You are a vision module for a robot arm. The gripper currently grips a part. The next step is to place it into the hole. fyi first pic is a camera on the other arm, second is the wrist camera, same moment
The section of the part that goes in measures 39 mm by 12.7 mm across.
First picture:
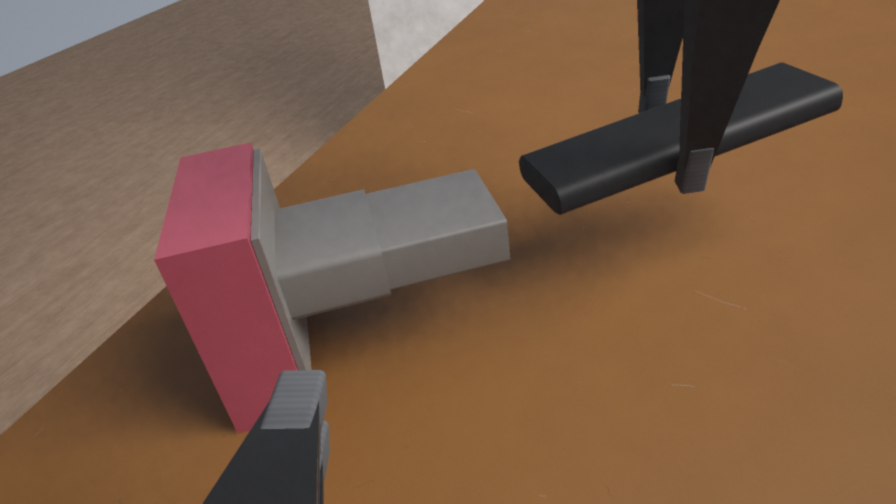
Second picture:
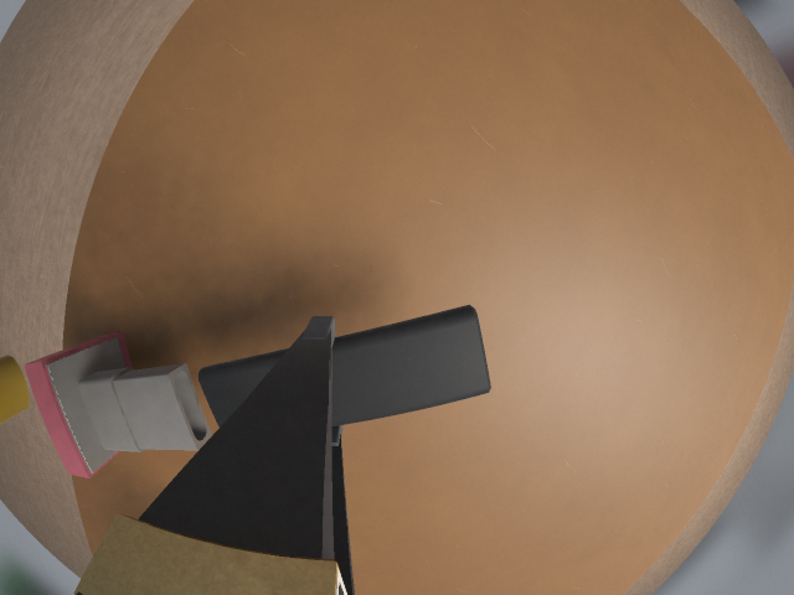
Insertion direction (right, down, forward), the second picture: [-0.98, 0.18, -0.04]

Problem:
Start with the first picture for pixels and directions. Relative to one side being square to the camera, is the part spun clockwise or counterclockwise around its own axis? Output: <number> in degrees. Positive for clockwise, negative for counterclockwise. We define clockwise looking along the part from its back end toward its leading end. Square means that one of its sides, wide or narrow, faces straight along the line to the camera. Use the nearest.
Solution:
-33.5
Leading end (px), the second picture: (215, 403)

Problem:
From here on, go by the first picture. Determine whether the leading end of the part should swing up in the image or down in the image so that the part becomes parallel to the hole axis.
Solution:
Up

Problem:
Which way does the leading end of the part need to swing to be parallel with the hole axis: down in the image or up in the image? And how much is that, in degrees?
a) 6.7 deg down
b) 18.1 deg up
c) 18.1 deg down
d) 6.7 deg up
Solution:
d
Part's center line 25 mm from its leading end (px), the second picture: (254, 397)

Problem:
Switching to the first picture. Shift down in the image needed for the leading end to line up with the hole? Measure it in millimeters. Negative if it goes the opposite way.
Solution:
6.4

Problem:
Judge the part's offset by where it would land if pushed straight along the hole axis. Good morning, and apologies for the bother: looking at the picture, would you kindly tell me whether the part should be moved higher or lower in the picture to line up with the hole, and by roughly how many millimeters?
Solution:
Lower, by 6.4 mm
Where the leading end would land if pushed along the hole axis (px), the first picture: (488, 196)
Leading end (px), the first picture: (537, 185)

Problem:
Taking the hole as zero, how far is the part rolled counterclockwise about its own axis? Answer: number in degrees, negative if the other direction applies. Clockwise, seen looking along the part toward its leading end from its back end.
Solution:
0.6
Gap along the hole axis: 20.9 mm
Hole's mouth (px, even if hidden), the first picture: (491, 212)
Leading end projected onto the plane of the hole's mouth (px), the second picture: (184, 406)
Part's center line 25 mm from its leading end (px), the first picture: (592, 164)
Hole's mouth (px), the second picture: (191, 406)

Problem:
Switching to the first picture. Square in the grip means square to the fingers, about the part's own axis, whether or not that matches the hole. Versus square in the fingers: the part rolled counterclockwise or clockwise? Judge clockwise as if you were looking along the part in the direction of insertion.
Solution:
Clockwise
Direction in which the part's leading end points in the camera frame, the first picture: [-0.93, 0.35, -0.13]

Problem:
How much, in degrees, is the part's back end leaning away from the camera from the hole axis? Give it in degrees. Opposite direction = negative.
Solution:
1.1

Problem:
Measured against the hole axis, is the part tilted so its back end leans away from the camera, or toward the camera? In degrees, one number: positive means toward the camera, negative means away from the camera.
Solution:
-1.1
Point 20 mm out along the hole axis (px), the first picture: (538, 201)

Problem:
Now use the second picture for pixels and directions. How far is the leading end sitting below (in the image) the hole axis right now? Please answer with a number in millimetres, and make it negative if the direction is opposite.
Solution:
-0.6
